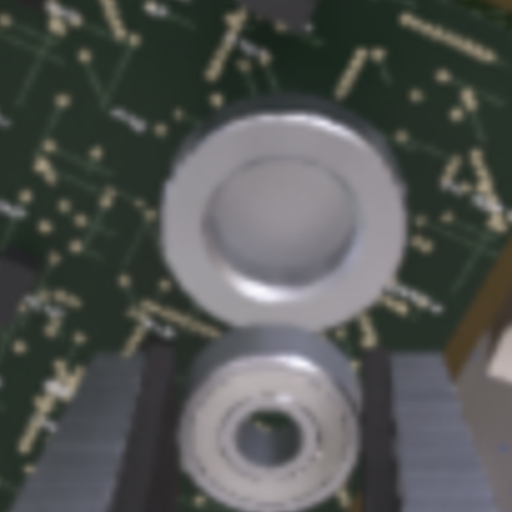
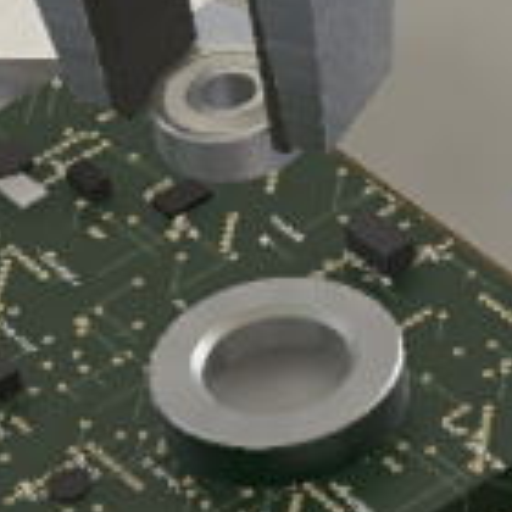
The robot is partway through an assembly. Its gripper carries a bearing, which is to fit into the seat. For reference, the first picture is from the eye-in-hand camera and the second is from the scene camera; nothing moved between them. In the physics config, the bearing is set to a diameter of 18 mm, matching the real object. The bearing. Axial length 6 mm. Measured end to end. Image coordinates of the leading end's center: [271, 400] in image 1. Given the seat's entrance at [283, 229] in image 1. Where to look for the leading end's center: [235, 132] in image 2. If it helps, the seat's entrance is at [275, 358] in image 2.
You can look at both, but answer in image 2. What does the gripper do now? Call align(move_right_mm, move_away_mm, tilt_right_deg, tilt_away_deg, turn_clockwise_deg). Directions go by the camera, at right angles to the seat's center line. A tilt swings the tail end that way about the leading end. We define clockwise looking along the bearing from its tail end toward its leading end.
align(0.0, 0.0, 0, 0, 0)
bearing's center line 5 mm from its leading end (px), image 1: [269, 432]
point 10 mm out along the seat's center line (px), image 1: [280, 272]
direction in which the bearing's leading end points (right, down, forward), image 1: [0.00, -0.29, 0.96]
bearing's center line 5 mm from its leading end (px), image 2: [229, 97]
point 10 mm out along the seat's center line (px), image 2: [263, 294]
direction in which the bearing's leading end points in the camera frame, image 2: [0.09, 0.69, 0.72]
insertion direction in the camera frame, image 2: [0.09, 0.69, 0.72]
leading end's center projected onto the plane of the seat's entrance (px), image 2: [275, 358]
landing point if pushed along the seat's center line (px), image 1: [283, 229]
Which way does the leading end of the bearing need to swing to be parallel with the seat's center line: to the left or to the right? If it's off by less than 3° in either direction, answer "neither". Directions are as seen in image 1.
neither
